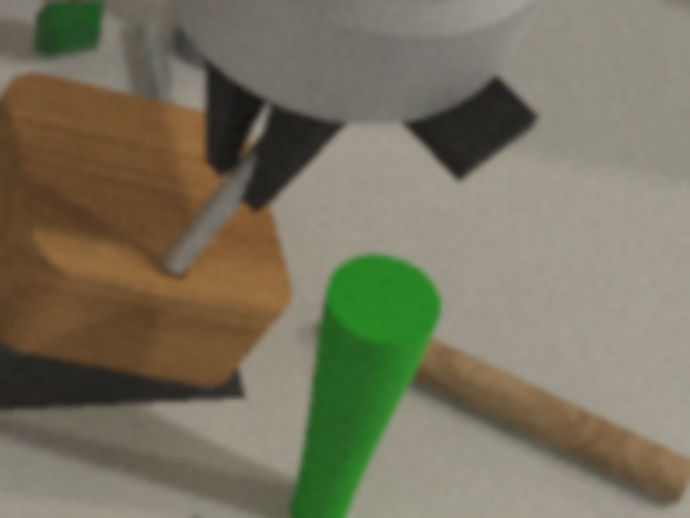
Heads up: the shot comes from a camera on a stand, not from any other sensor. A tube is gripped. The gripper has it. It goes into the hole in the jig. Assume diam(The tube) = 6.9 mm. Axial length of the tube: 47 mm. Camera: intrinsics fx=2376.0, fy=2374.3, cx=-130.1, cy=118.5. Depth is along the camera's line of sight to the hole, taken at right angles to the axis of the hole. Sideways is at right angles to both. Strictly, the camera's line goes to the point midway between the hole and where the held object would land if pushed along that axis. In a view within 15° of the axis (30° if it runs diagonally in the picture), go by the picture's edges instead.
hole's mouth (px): (174, 266)
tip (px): (173, 262)
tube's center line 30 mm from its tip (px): (239, 183)
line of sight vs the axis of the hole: 50°
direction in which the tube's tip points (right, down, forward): [-0.42, 0.64, 0.64]
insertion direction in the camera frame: [-0.38, 0.65, 0.66]
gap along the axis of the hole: 2.7 mm
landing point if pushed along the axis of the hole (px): (168, 269)
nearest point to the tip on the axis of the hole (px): (180, 259)
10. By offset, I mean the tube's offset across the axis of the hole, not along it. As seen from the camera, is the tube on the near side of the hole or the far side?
near
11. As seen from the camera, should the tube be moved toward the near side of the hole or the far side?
far
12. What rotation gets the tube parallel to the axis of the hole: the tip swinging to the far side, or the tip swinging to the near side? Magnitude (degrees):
far side, 2°
